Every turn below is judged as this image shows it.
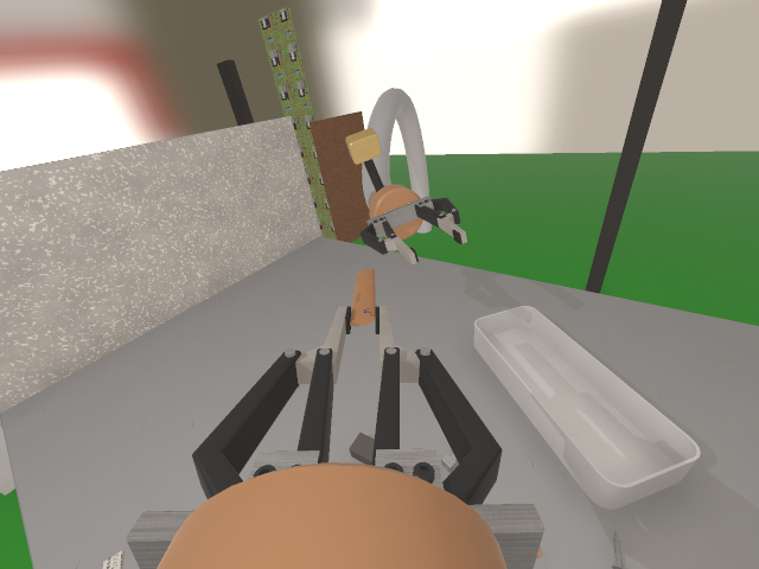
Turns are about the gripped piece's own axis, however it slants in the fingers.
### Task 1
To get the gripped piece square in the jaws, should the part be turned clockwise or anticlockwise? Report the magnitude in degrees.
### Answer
Clockwise, 16°
